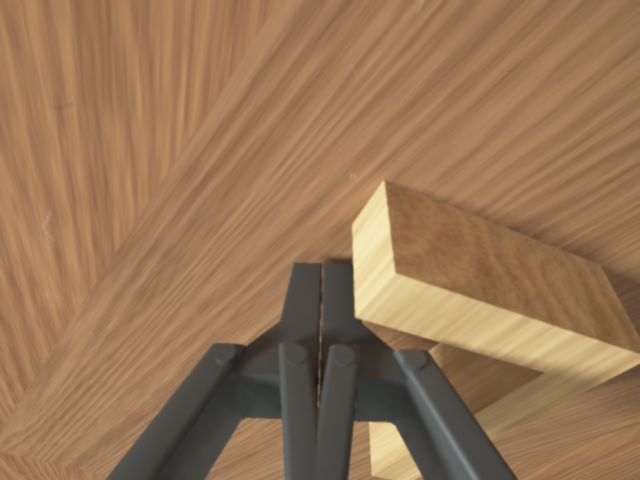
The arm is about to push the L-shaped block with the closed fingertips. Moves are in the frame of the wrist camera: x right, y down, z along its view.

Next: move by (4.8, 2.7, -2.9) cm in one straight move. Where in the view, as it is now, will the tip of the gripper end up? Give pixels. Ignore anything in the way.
(545, 430)

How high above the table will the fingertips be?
4.4 cm

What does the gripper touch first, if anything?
The L-shaped block
